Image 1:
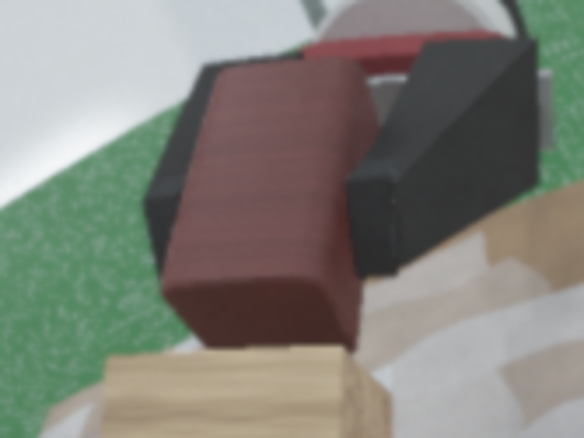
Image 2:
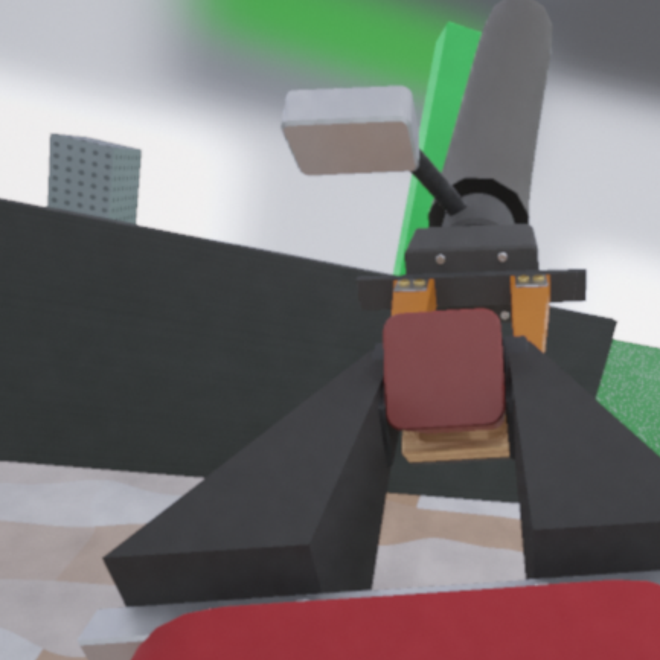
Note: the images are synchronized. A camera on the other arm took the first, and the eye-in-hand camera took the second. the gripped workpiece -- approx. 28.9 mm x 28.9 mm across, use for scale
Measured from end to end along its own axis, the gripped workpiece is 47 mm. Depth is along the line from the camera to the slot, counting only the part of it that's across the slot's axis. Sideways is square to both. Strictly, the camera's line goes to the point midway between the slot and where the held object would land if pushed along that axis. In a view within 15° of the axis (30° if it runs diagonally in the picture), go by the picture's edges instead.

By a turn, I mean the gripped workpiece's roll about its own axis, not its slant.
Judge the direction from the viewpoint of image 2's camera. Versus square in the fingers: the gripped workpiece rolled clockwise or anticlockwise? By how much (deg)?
0°

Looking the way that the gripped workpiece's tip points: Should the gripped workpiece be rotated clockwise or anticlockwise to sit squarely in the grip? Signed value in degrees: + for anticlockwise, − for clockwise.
0

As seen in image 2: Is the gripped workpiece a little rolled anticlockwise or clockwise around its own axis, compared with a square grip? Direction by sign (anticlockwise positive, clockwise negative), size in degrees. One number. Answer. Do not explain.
0

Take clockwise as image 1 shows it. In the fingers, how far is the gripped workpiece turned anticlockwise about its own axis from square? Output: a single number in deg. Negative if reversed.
0

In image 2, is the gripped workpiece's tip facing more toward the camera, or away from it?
away
